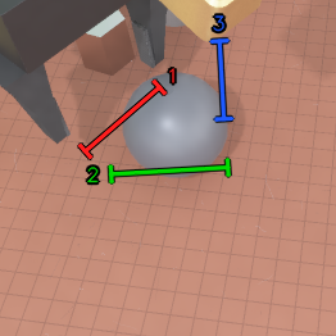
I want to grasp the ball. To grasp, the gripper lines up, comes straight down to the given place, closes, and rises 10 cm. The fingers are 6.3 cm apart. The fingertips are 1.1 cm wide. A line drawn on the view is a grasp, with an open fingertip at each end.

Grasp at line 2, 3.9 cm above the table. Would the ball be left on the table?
Yes
